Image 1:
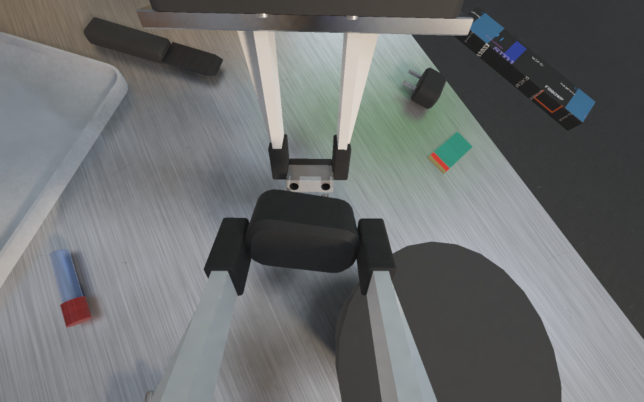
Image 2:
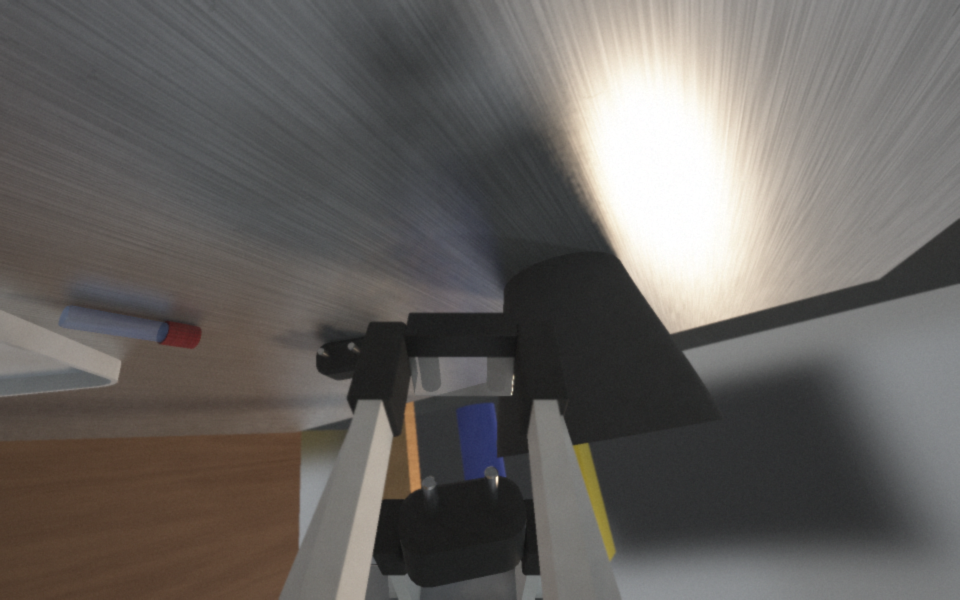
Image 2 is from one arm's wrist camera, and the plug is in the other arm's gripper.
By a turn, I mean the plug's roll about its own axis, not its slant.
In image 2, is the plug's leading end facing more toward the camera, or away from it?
toward
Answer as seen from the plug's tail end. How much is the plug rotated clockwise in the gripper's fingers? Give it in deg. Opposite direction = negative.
10
